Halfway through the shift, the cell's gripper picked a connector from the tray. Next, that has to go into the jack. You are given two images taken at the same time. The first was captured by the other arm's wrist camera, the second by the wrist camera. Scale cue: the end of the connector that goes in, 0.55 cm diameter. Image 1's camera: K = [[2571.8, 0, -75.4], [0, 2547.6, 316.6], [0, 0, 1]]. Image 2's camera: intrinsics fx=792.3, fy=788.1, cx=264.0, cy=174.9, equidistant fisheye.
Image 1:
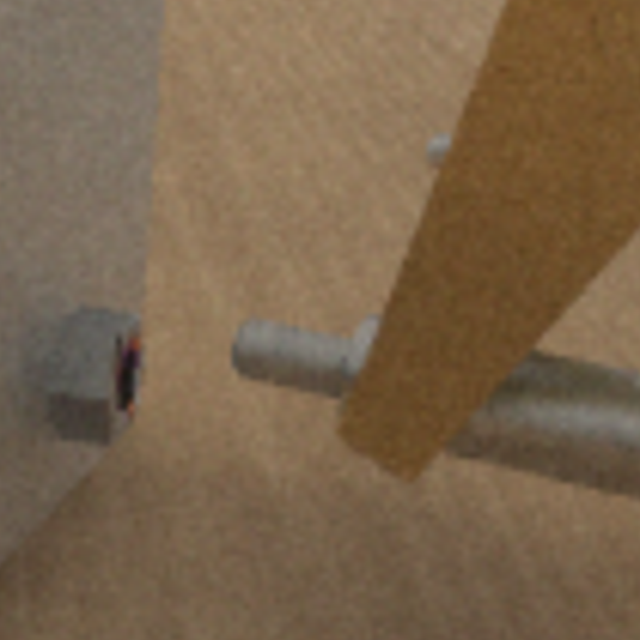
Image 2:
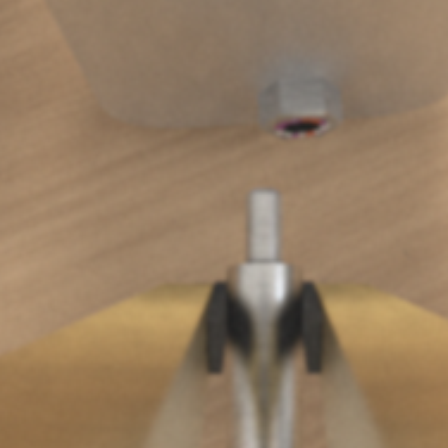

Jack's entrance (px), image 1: (128, 380)
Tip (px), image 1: (238, 345)
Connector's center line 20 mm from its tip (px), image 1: (458, 395)
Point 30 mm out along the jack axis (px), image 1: (448, 428)
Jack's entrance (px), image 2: (301, 127)
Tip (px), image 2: (264, 190)
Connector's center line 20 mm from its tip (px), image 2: (264, 331)
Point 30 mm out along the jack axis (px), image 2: (316, 320)
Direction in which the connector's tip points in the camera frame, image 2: [0.00, -0.98, 0.22]
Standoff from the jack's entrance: 12 mm
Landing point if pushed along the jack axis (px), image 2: (259, 114)
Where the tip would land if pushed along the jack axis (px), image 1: (112, 327)
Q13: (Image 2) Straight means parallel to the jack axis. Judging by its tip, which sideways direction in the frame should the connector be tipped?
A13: Left
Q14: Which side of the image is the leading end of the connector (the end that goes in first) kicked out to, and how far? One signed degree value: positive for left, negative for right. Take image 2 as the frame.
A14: -4°
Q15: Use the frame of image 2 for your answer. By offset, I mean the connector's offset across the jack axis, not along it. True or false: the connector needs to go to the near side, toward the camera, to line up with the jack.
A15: False
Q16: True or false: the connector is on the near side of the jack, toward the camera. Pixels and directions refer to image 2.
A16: True
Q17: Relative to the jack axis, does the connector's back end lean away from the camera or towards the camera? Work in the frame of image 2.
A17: Away
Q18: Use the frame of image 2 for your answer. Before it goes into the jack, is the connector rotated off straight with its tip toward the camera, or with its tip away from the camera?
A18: It's rotated with its tip toward the camera.
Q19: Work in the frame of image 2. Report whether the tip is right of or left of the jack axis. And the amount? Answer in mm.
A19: 6 mm left
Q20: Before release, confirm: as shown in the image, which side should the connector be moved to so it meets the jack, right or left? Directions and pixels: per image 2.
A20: Right
